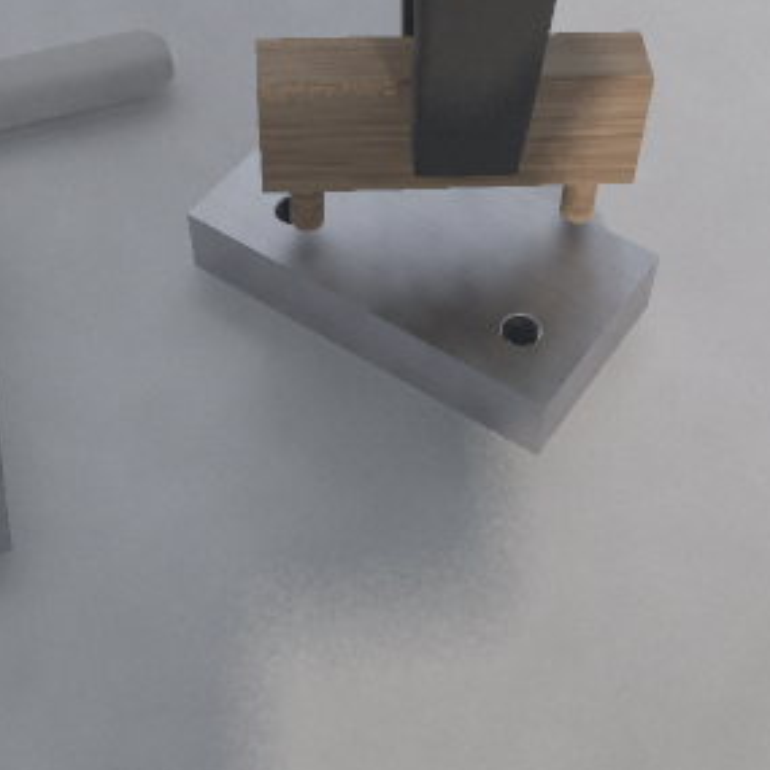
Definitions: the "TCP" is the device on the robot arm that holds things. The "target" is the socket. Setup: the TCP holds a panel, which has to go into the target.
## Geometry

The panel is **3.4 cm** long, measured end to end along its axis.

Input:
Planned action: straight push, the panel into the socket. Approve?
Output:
Not yet. Tilt the panel's tail end 3° nearer to the camera, pivoting on its lower end. Turn it 38° clockwise, as seen from its tail end. Shift the panel 6.1 mm to the left and 9.5 mm nearer to the camera. Then guide it straight in.
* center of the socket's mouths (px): (403, 267)
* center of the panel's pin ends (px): (442, 217)
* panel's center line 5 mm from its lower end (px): (444, 196)
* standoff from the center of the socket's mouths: 2.2 mm
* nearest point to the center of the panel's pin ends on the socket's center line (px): (403, 258)
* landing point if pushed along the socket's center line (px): (442, 226)
